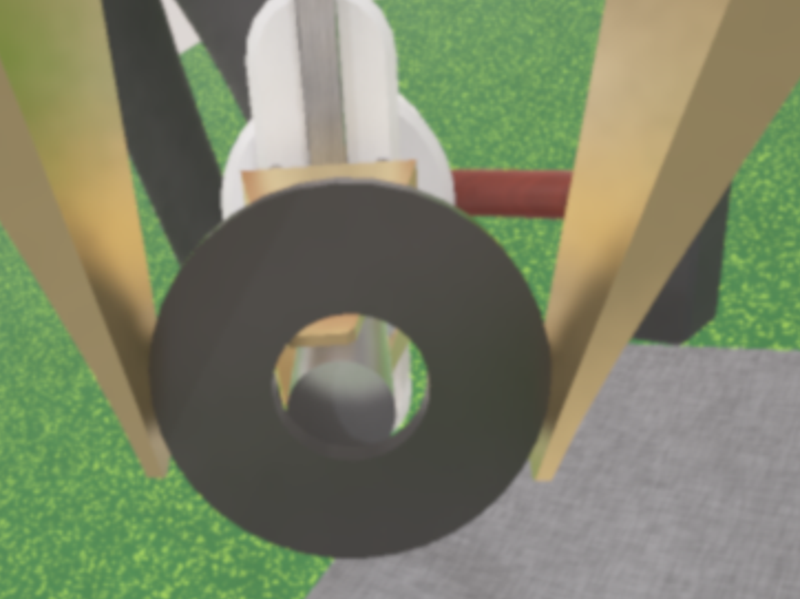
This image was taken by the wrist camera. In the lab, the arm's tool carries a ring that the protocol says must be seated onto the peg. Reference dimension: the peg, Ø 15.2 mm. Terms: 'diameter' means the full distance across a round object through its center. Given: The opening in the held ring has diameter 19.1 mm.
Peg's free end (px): [341, 413]
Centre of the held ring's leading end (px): [351, 378]
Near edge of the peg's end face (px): [342, 361]
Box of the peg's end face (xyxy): [286, 361, 396, 463]
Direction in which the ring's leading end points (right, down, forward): [-0.02, -0.46, 0.89]
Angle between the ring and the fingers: 64°
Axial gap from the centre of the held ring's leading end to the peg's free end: 7.5 mm
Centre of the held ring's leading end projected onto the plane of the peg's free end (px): [351, 358]
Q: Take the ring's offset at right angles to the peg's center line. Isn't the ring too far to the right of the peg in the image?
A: Yes
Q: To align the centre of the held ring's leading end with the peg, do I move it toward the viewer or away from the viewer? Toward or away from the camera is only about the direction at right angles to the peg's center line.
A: Away
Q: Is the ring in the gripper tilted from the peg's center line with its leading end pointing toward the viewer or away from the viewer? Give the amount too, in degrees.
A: Toward, 1°
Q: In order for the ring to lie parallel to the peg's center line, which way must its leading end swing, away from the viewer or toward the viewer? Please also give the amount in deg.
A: Away, 1°
